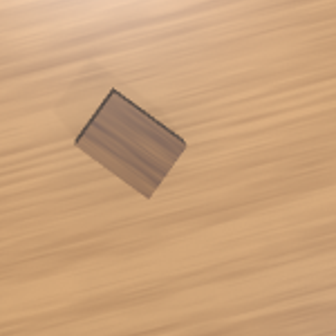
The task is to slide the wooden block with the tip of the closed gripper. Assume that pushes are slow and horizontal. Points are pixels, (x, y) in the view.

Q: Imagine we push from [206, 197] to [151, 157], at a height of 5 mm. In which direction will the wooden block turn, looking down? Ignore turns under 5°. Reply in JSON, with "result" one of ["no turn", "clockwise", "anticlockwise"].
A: {"result": "no turn"}

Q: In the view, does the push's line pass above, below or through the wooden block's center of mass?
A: Through it

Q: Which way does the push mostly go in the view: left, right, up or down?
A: left
